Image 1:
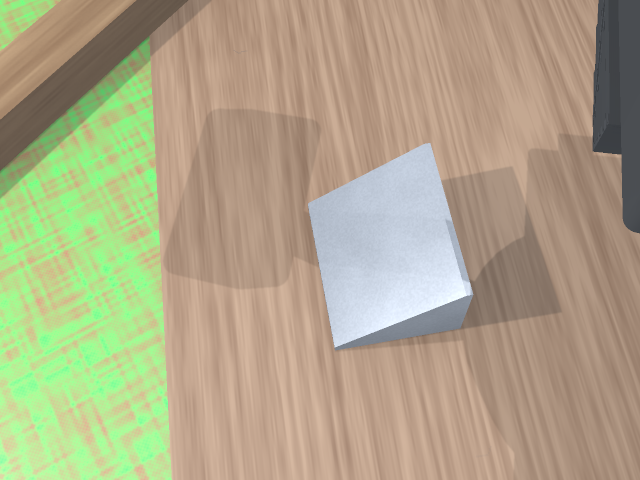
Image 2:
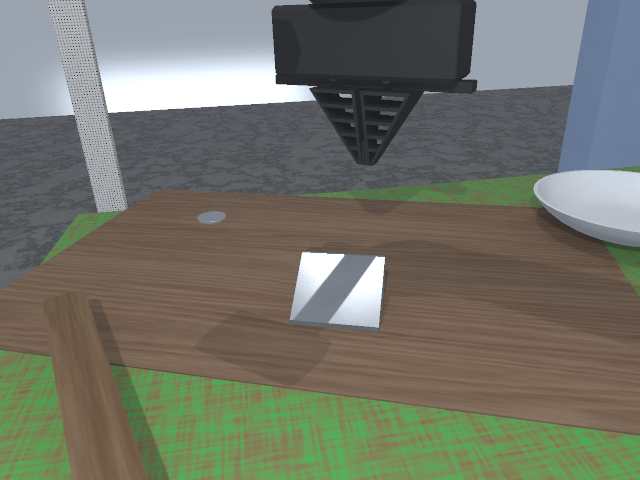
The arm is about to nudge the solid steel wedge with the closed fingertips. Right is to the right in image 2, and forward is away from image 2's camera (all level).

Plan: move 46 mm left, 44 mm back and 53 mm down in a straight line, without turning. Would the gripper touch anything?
No
